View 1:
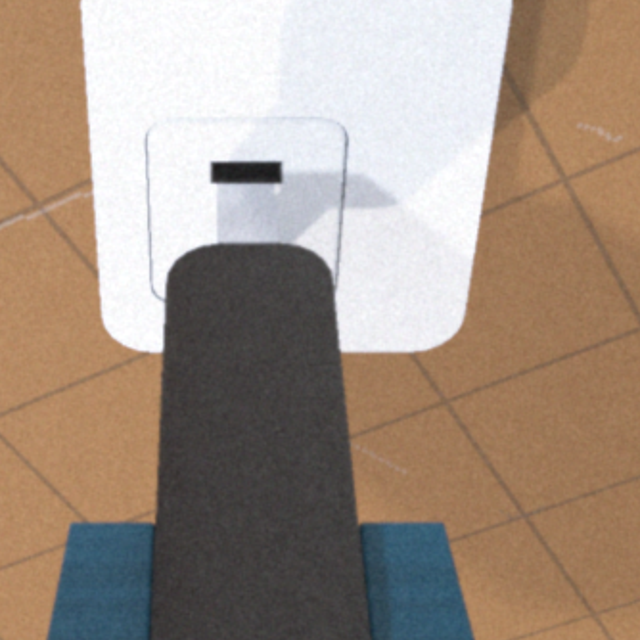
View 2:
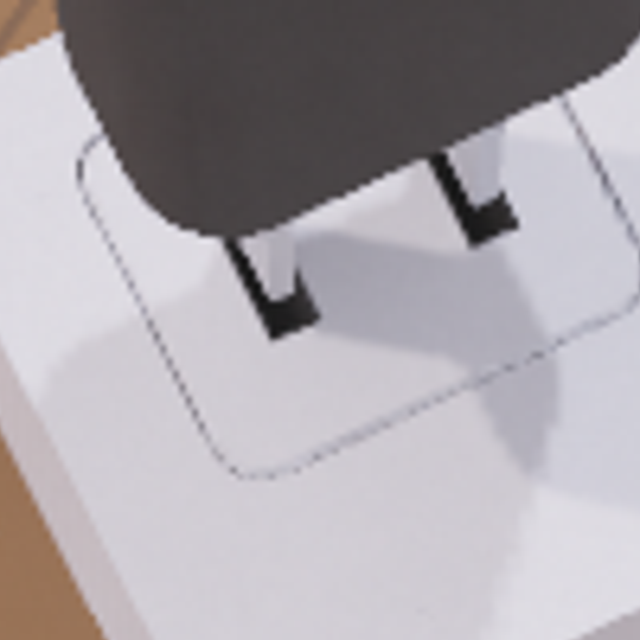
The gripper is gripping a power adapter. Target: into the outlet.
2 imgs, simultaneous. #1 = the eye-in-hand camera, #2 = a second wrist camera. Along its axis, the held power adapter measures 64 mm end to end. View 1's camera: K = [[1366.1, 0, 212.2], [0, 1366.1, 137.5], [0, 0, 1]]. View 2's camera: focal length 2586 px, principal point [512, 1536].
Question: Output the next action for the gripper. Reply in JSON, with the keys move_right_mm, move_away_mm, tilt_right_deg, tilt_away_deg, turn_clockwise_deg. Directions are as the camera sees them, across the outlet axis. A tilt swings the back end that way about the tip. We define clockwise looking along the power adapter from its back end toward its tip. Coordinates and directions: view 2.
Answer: {"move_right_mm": 0.3, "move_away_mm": 0.1, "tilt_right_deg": 0, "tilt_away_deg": 0, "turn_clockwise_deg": 0}
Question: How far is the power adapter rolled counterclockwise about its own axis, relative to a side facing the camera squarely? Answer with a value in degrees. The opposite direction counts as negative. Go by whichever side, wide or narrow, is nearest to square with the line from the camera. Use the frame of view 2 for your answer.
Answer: +27
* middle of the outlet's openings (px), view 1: [245, 216]
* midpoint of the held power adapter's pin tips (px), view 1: [244, 230]
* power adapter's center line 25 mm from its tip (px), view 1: [249, 399]
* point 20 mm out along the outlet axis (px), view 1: [248, 343]
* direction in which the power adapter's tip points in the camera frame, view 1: [0.00, -0.60, 0.80]
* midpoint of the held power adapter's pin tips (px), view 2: [359, 202]
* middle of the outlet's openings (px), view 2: [365, 221]
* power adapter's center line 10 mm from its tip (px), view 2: [359, 99]
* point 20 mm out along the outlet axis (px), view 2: [368, 4]
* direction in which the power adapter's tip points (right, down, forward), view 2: [-0.06, 0.02, 1.00]
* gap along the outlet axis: 2.1 mm
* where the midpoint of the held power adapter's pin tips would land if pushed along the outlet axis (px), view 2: [359, 222]
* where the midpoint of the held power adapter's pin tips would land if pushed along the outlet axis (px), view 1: [244, 218]
